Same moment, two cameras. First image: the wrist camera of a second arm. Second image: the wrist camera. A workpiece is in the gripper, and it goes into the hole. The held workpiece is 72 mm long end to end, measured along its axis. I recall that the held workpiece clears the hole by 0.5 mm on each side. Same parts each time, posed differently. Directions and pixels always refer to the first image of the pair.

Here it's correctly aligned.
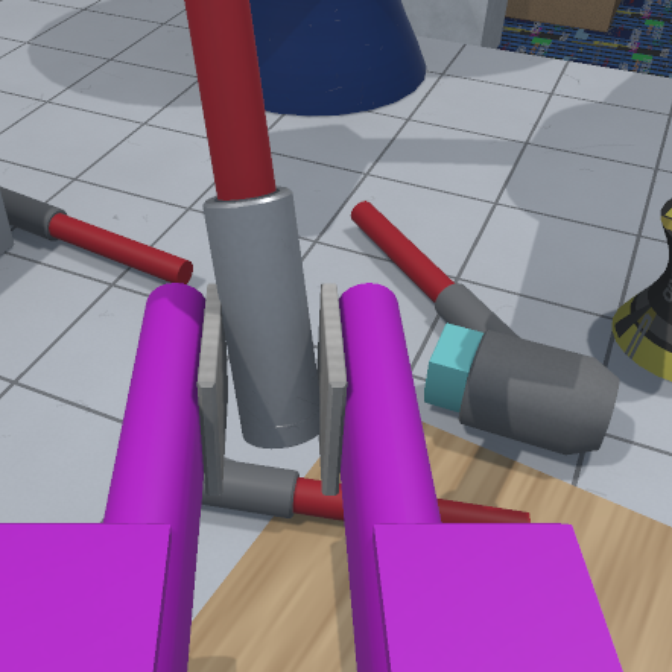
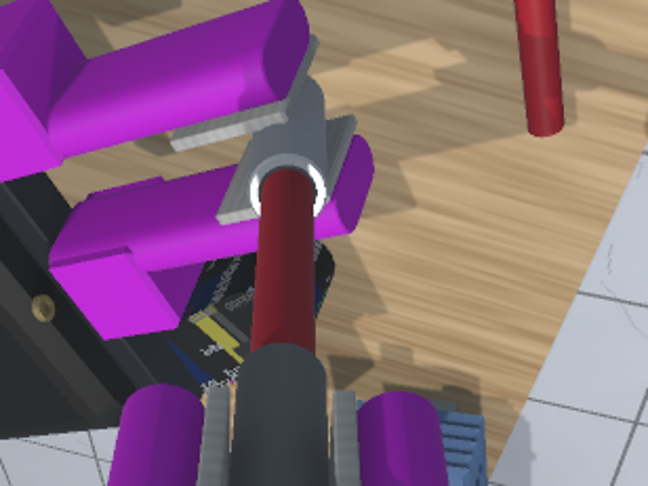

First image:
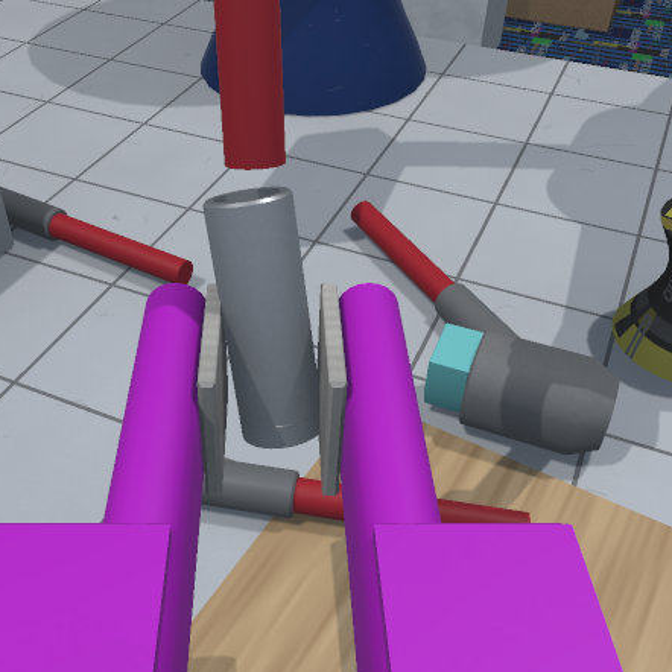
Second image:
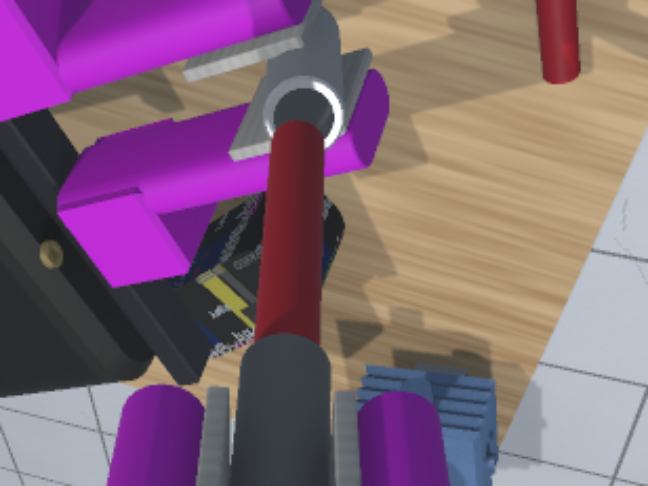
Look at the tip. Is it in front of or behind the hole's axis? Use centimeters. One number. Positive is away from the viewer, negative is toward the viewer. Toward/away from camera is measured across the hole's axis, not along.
-0.17

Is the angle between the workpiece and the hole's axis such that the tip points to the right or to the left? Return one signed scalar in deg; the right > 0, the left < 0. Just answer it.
-6
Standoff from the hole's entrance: 0.38 cm

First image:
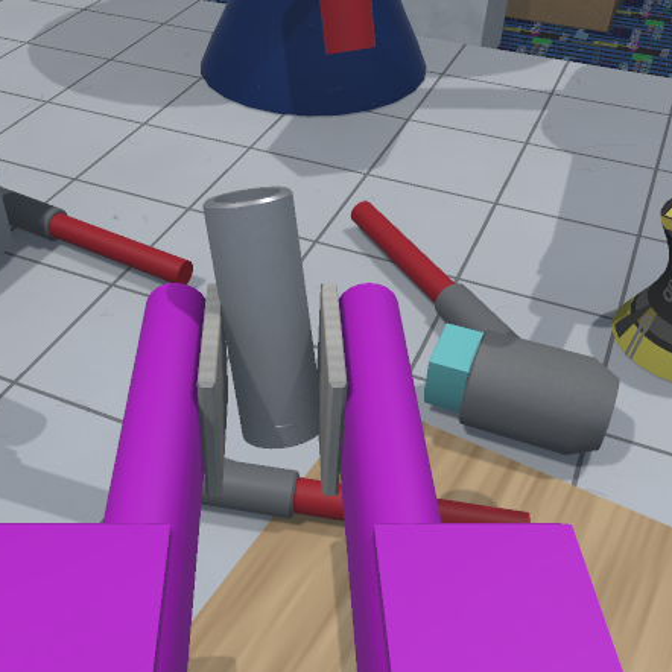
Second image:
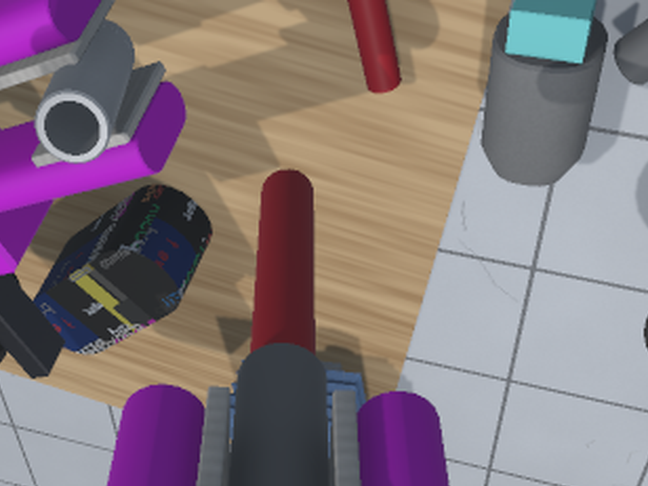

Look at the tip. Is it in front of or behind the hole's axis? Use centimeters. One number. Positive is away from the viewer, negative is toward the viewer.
2.78

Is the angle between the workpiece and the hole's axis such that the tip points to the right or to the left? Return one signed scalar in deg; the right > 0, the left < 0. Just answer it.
0
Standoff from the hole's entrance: 1.46 cm

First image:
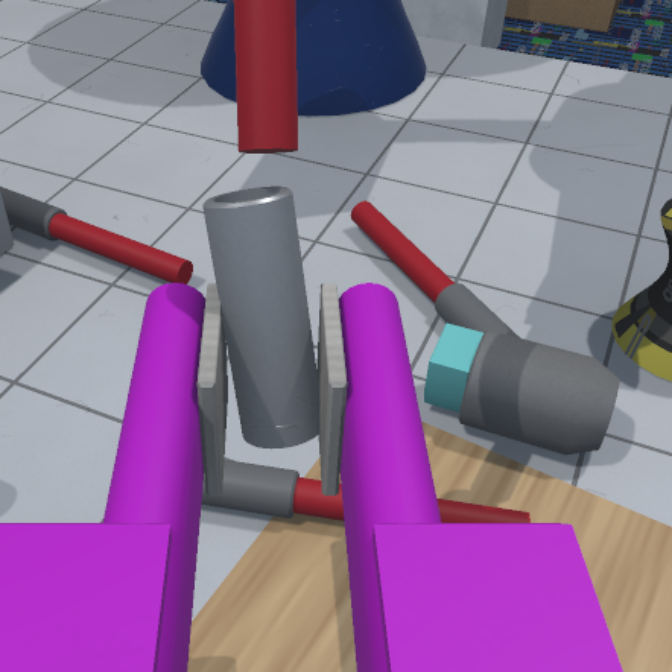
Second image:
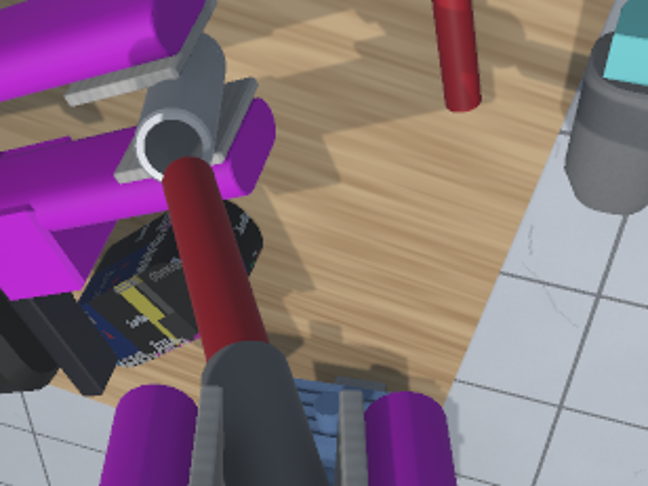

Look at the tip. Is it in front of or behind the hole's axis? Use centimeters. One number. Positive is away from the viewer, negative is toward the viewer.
0.10

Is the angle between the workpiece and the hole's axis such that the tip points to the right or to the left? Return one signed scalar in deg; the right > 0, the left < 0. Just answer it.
-7
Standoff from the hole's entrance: 0.47 cm

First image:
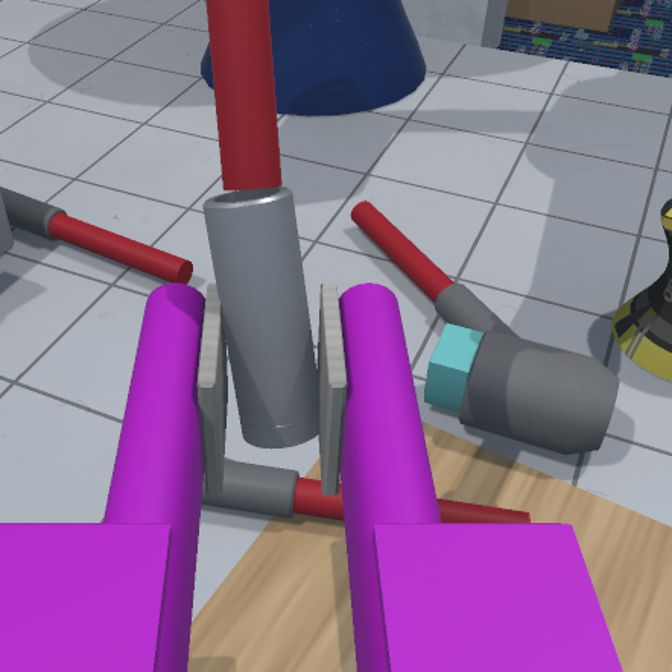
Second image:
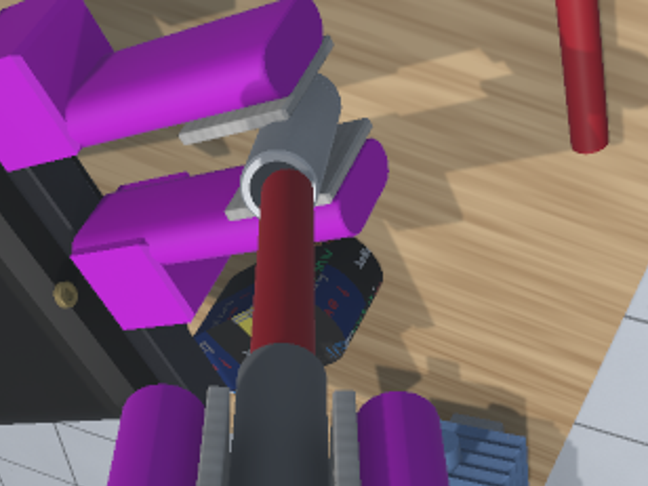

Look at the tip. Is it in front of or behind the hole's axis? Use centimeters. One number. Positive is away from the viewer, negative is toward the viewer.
0.10

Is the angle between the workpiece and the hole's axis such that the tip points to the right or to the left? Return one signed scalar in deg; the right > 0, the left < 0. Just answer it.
-4
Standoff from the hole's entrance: 0.06 cm

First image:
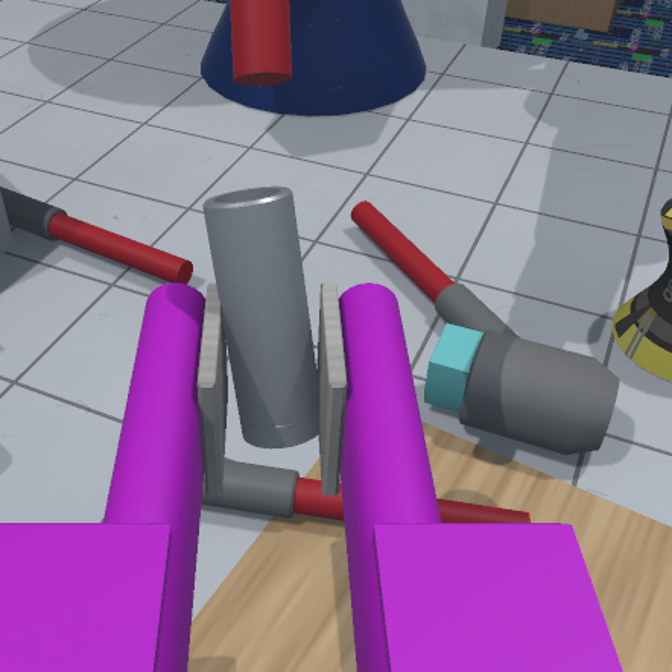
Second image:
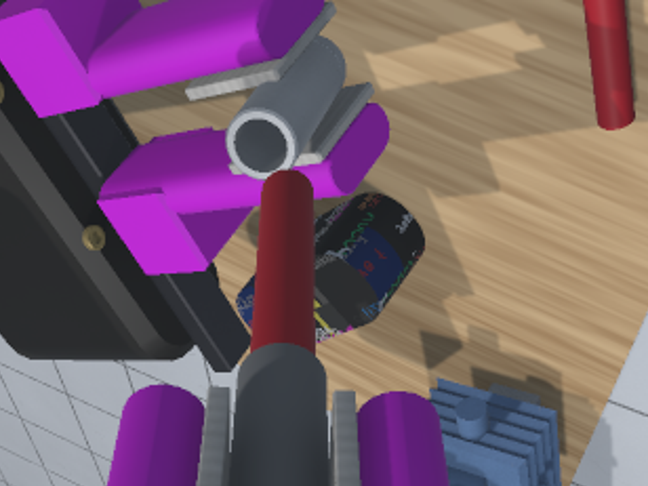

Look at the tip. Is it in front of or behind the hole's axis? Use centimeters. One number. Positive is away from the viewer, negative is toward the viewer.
0.65

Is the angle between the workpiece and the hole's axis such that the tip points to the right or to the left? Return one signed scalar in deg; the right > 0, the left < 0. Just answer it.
-6
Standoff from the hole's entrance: 1.29 cm
